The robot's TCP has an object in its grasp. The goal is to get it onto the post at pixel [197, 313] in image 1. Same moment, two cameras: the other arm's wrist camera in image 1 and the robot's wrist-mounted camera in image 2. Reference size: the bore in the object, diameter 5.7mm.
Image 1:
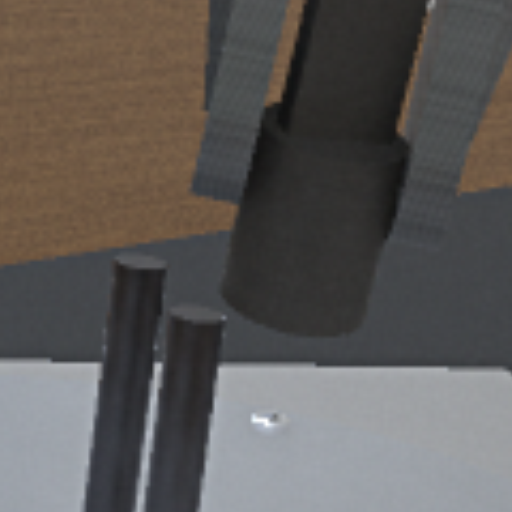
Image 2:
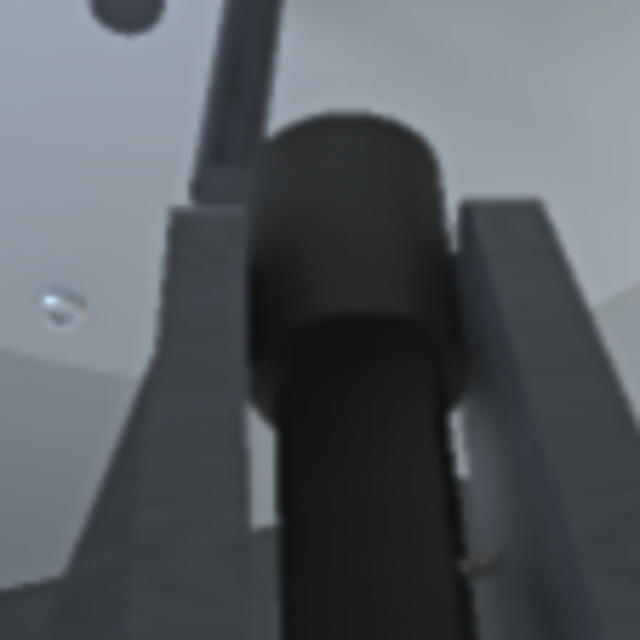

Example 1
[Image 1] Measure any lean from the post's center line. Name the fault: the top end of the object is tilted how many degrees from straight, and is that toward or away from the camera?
9 degrees toward the camera

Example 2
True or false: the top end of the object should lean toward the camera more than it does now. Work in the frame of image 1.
False

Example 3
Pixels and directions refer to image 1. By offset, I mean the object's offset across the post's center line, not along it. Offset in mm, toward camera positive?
-2.8 mm

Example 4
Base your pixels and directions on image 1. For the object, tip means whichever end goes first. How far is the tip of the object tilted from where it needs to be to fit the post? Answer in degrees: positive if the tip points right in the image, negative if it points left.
-6°

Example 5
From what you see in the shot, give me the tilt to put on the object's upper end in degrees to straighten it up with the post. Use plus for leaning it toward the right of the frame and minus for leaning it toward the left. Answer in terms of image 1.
-6°

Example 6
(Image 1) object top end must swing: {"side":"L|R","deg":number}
{"side":"L","deg":6}

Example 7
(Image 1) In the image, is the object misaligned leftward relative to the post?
No

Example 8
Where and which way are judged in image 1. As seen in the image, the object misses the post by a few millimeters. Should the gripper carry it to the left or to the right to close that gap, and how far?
To the left, 9.0 mm
